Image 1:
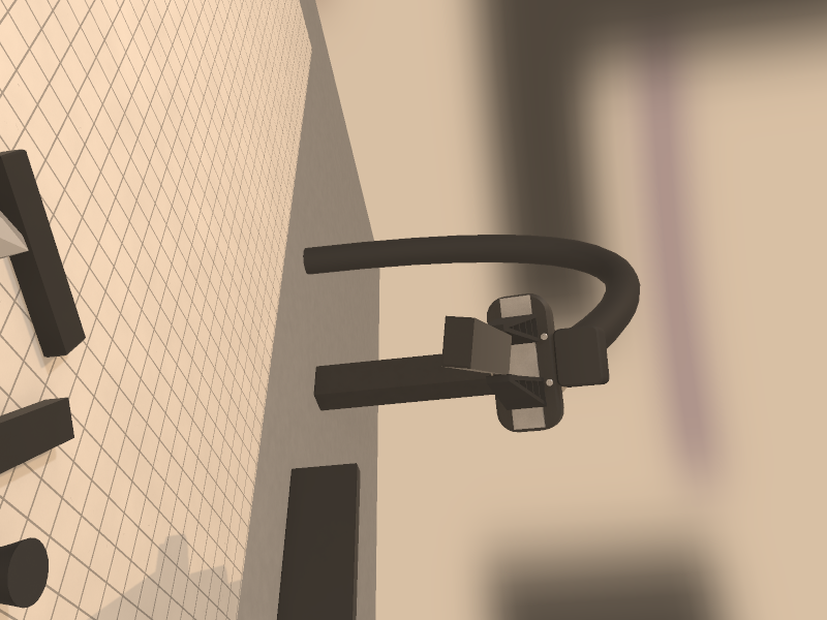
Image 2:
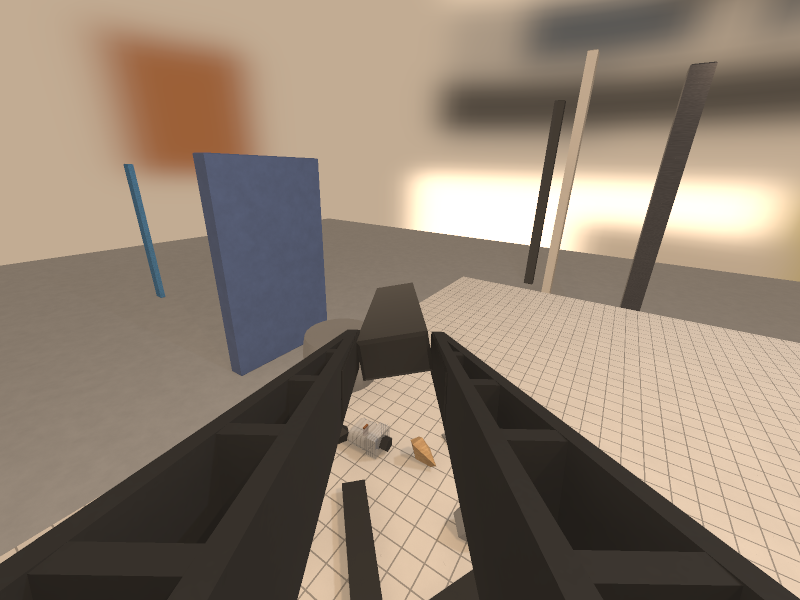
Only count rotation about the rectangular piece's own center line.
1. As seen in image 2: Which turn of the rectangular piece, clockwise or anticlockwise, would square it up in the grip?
clockwise
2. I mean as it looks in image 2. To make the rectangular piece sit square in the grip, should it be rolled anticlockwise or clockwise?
clockwise
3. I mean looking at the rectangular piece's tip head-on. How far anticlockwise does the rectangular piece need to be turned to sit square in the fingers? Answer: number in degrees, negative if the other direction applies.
11
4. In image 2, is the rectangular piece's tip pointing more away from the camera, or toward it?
away
